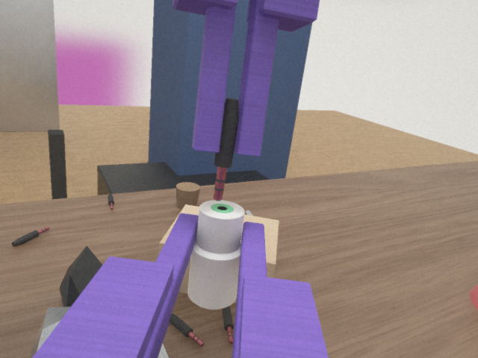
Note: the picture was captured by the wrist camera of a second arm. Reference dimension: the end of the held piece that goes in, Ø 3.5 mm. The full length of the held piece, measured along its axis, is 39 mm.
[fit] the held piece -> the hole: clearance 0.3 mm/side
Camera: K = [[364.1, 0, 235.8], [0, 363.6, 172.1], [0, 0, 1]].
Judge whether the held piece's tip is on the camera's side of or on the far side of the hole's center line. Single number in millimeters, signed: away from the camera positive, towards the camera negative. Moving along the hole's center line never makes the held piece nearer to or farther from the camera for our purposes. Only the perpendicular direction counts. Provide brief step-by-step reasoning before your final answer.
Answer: Tip at (217, 199), hole at (222, 208)
Gap along the axis ≈ 3.7 mm
Pushed straight in, it lands at (216, 208)
Its miss has a component of 0.9 px towards the camera
Scale that way ≈ 1.01 px/mm
Offset = 0.9 / 1.01 = 0.9 mm
So: -0.9
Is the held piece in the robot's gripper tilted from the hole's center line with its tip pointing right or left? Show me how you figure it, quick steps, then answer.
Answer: Tip at (217, 199)
30 mm back along its center line: (229, 123)
If it were straight, that would be at (226, 122)
The difference has a component of 2.7 px right
At about 2.77 px/mm, that's 2.7 / 2.77 = 1.0 mm
Its back end leans asin(1.0 / 30) = 2° that way, so its tip points left
So: Left
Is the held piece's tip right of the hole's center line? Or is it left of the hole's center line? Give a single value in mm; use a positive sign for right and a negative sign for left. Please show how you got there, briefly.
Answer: Tip at (217, 199), hole at (222, 208)
Gap along the axis ≈ 3.7 mm
Pushed straight in, it lands at (216, 208)
Its miss has a component of 5.6 px left
Scale that way ≈ 2.57 px/mm
Offset = 5.6 / 2.57 = 2.2 mm
So: -2.2
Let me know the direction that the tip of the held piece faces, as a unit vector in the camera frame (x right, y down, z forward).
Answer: [-0.15, 0.95, 0.28]
